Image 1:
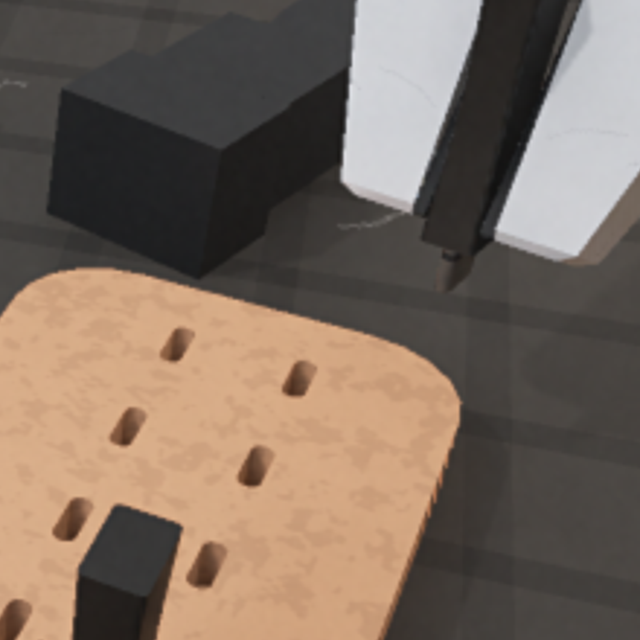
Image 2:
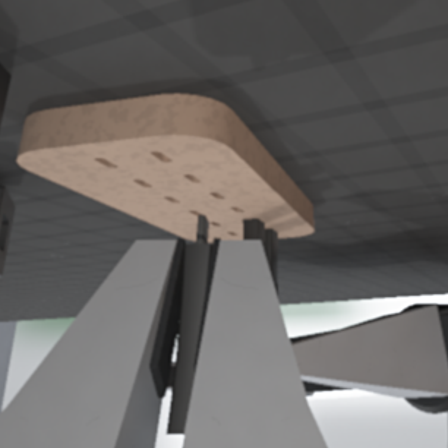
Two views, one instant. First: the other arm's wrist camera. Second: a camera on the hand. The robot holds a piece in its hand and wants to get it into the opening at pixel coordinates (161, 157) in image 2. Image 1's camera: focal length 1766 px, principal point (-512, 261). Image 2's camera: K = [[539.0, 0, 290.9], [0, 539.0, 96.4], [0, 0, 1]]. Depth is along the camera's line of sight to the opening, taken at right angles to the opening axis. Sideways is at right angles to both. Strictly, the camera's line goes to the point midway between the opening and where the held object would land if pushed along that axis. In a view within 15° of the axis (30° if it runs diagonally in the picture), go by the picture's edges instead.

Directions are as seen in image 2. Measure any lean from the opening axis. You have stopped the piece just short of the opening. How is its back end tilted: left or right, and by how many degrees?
Left, 2°
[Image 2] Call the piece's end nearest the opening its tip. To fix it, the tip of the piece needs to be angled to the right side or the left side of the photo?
It needs to be angled to the left side.
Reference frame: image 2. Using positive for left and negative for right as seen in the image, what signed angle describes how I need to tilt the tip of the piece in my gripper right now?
2°
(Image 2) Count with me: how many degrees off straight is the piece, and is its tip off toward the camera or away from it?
3 degrees, away from the camera.
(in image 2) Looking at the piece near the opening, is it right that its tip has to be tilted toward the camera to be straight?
Yes
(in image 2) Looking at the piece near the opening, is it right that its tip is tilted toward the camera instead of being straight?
No
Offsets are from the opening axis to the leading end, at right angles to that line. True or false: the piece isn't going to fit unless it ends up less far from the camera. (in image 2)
False
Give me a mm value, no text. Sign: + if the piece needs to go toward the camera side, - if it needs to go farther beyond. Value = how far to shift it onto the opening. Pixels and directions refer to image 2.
-7
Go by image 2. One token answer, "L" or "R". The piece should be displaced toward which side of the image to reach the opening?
L
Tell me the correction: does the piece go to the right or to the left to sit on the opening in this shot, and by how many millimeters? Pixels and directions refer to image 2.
To the left, 8 millimeters
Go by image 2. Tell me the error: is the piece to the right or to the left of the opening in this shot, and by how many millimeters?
To the right, 8 millimeters
